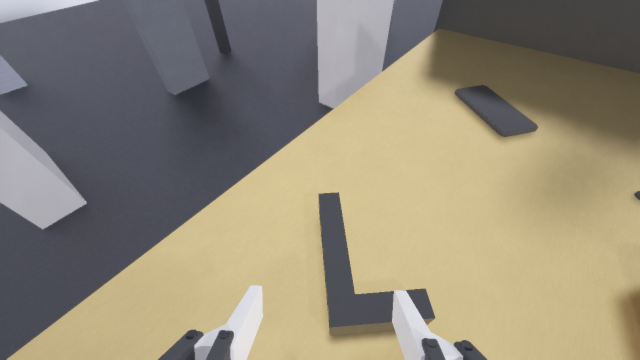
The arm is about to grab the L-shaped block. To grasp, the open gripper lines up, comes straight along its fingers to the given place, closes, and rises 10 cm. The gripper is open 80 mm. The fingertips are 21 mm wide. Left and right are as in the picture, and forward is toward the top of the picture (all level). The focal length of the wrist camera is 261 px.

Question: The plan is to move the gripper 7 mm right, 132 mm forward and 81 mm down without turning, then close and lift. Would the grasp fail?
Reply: No

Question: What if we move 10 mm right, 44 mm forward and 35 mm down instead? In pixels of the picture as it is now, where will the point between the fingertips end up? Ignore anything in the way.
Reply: [337, 260]
